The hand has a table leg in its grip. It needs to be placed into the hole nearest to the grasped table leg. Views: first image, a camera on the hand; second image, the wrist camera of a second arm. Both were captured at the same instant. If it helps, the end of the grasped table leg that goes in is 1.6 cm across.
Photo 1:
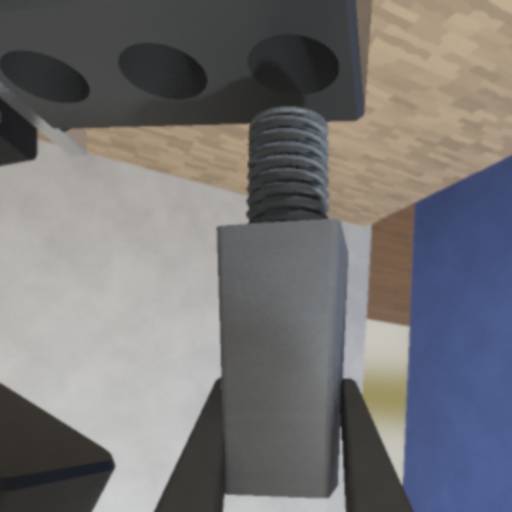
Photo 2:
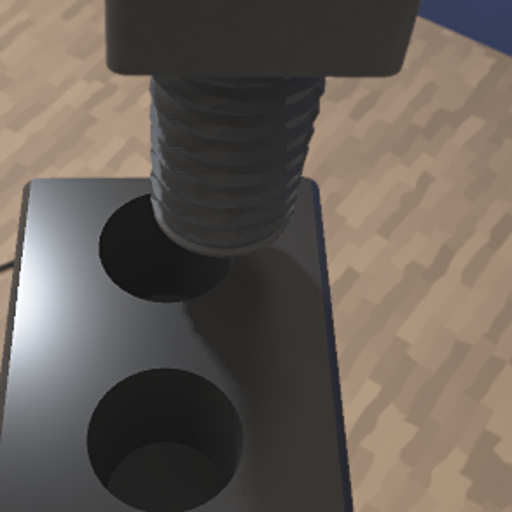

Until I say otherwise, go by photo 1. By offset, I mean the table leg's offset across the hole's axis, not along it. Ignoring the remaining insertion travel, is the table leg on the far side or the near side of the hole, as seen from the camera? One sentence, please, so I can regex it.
It is on the far side.

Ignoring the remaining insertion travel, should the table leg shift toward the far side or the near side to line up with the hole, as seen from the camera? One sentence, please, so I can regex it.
It should shift toward the near side.

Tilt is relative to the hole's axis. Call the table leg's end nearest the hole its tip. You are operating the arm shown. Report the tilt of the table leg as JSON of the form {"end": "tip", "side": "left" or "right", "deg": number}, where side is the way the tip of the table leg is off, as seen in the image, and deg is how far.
{"end": "tip", "side": "left", "deg": 4}

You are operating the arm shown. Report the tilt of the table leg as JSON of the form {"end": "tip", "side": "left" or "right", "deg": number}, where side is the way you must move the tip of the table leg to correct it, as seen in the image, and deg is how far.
{"end": "tip", "side": "right", "deg": 4}
